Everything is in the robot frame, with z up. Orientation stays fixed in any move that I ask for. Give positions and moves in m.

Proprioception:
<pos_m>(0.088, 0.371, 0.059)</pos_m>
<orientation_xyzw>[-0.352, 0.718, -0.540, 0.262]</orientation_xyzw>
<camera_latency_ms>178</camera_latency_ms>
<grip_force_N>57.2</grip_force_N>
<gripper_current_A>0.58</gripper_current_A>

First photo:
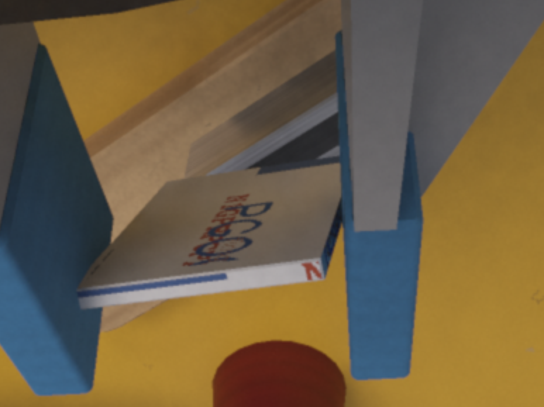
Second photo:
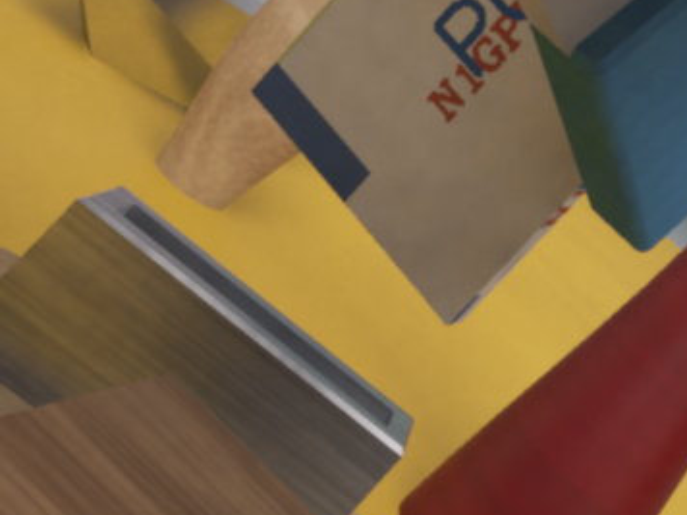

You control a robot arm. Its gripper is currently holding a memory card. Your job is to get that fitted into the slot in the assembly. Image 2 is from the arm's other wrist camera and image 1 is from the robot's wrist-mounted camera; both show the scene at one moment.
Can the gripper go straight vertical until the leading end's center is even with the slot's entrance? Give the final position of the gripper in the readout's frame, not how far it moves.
(0.088, 0.371, 0.047)

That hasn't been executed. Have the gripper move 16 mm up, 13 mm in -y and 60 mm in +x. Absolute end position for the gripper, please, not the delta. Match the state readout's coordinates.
(0.148, 0.358, 0.075)

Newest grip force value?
57.2 N
